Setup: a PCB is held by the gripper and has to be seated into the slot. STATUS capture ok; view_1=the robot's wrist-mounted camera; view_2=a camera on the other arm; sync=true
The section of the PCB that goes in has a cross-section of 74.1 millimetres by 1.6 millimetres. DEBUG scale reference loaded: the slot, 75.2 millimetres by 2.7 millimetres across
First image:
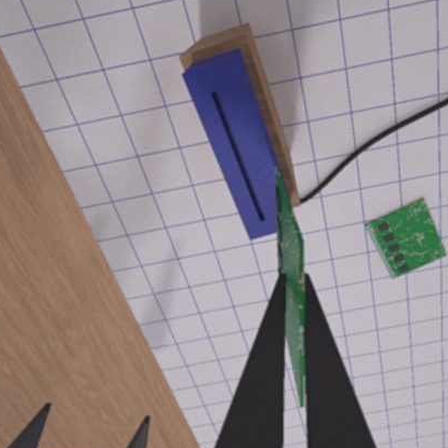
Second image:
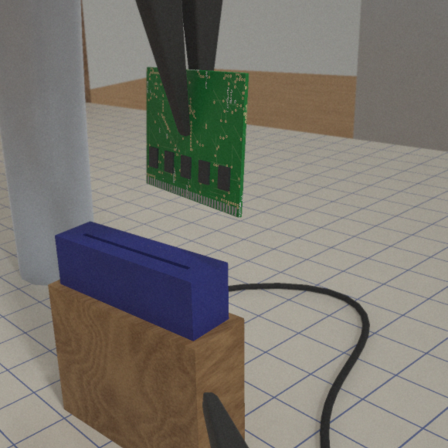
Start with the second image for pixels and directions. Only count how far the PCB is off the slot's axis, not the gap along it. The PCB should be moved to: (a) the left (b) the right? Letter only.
a

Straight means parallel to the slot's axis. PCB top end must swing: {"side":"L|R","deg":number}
{"side":"L","deg":3.5}

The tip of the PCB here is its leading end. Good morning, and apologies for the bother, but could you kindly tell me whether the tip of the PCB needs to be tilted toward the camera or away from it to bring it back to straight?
Away

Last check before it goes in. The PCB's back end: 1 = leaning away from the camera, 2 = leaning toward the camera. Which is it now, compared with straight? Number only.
1

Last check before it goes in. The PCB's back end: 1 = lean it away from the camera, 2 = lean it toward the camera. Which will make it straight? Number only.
2

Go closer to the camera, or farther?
Farther.

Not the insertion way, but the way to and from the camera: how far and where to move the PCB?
14.5 mm farther from the camera

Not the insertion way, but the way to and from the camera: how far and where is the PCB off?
14.5 mm too close to the camera
